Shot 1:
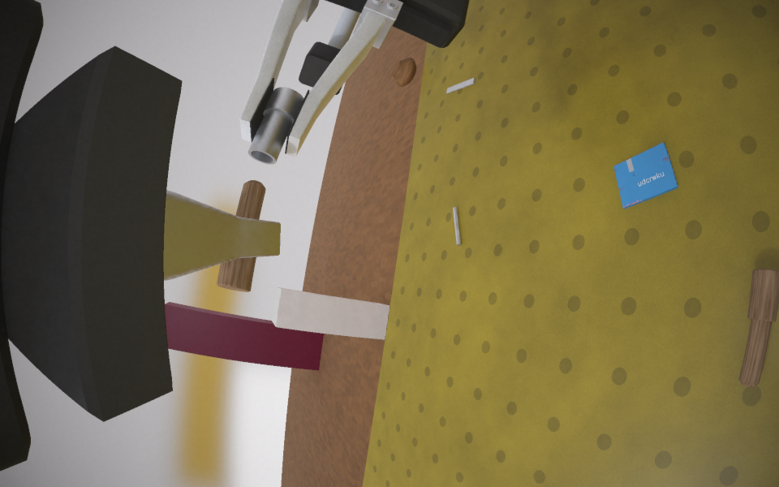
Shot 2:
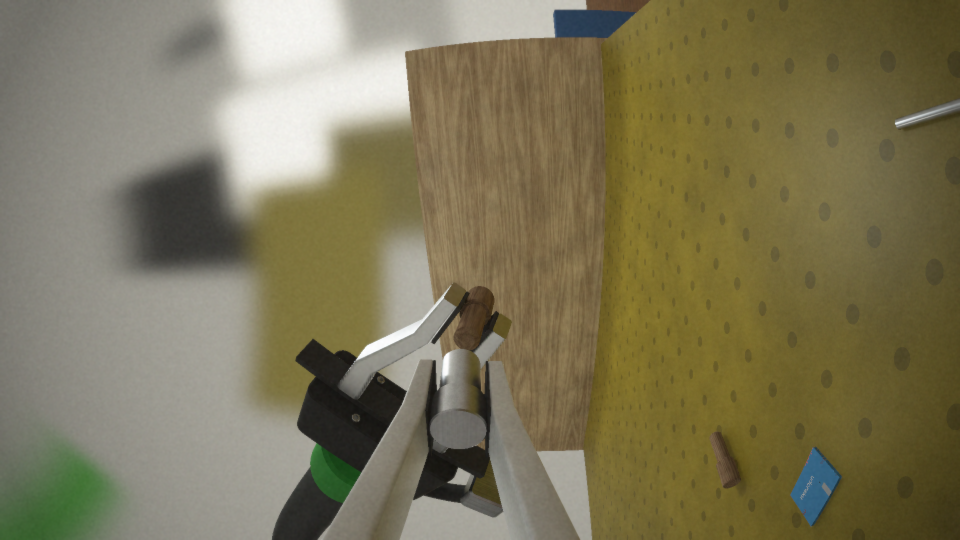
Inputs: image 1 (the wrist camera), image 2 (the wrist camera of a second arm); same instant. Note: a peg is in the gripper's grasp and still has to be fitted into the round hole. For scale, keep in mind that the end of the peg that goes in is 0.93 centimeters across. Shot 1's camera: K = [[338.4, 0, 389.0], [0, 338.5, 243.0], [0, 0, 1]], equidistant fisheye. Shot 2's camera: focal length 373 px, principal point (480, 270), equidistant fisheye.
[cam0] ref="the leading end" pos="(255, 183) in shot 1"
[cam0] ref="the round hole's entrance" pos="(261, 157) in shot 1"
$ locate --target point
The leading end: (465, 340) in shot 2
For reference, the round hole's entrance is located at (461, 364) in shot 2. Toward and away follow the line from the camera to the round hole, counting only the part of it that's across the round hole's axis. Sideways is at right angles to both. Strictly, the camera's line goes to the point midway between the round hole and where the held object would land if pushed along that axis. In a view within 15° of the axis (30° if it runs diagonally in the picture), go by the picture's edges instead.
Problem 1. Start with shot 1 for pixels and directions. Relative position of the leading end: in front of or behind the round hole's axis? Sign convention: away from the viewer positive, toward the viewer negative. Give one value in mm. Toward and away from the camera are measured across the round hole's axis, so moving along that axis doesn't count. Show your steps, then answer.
Shot 1: leading end at (255, 183), round hole at (261, 157)
Shot 2: leading end at (465, 340), round hole at (461, 364)
Let g be the gap along the axis, d the offset away from shot 1's camera, and s the offset to the right in shot 1
s ≈ 1.7 mm
In shot 1 it looks 10.6 mm out along the axis: 0.93 g + 0.36 d = 10.6
In shot 2 it looks 8.4 mm out along the axis: 0.58 g + 0.8 d + 0.16 s = 8.4
Solving: g = 10.4 mm, d = 2.6 mm
So: 2.6
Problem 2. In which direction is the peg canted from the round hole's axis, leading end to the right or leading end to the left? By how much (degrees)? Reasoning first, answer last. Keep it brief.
Leading end at (255, 183)
30 mm back along its center line: (239, 256)
If it were straight, that would be at (229, 255)
The difference has a component of 9.1 px to the right
At about 2.6 px/mm, that's 9.1 / 2.6 = 3.5 mm
Its back end leans asin(3.5 / 30) = 7° that way, so its leading end points to the left
So: 7° left
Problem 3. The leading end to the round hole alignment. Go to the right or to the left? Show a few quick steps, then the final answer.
Leading end at (255, 183), round hole at (261, 157)
Gap along the axis ≈ 10.3 mm
Pushed straight in, it lands at (264, 160)
Its miss has a component of 4.1 px to the right
Scale that way ≈ 2.42 px/mm
Offset = 4.1 / 2.42 = 1.7 mm
So: Left
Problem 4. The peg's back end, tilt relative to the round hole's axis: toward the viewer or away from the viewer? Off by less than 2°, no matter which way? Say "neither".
Toward
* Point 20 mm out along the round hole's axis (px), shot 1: (243, 202)
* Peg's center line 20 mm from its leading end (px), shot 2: (473, 318)
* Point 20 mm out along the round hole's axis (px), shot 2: (462, 333)
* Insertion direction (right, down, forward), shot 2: [0.01, 0.36, -0.93]
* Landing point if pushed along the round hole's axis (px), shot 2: (465, 357)
